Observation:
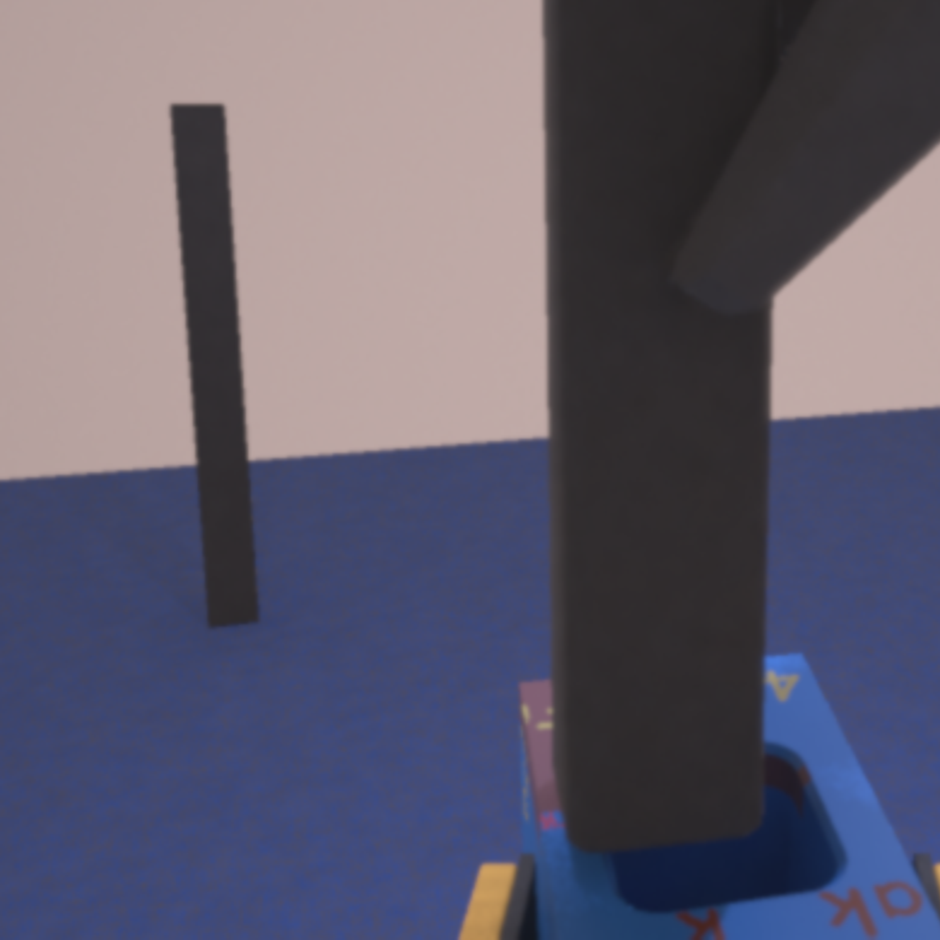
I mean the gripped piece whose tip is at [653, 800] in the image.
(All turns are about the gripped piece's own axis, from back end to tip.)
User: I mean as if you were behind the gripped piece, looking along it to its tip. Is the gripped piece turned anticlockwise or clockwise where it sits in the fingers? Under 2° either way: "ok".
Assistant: Clockwise

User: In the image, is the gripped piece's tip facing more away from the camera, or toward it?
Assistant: Away

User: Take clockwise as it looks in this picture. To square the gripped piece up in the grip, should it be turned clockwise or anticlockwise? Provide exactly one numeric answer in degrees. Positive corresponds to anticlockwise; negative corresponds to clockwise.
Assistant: 7

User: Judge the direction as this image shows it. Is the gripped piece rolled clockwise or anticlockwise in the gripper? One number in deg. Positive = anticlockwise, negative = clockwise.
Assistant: -7

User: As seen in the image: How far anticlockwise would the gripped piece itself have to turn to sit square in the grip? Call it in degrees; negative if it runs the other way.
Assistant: 7
